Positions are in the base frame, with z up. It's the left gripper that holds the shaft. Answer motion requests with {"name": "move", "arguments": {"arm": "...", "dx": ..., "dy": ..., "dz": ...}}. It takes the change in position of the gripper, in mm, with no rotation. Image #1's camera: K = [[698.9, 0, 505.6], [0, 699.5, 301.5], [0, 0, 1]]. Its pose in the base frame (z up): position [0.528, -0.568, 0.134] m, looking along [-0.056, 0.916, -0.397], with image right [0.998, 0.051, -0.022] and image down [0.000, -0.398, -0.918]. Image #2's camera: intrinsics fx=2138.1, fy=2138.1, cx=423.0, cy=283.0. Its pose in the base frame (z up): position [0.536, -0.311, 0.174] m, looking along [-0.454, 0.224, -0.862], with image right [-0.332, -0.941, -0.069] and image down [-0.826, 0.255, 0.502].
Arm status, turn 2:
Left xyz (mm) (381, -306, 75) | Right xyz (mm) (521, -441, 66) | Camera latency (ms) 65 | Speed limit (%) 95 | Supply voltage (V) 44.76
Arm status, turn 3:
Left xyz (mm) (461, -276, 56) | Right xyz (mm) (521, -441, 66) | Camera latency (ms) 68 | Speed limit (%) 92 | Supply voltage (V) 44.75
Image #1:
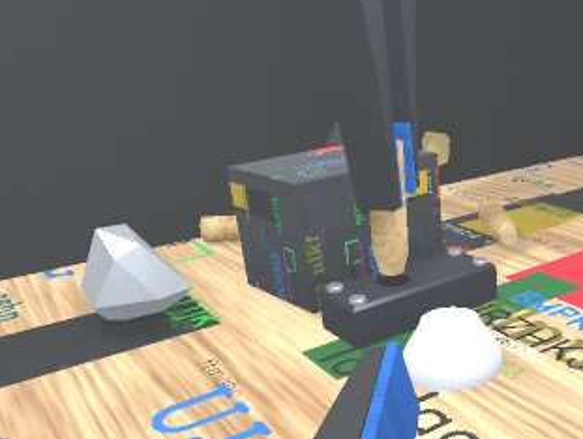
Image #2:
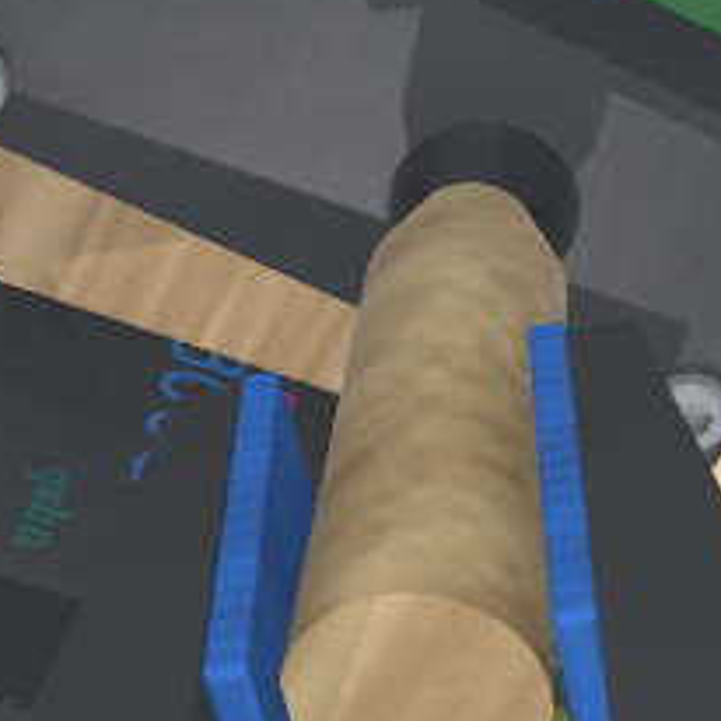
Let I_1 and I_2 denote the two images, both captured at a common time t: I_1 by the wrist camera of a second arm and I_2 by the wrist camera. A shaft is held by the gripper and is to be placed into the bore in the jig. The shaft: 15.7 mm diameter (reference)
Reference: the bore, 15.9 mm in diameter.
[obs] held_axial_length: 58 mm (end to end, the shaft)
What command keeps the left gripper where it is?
{"name": "move", "arguments": {"arm": "left", "dx": 0, "dy": 0, "dz": 0}}

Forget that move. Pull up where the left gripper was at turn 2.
(381, -306, 75)

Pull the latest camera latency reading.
68 ms
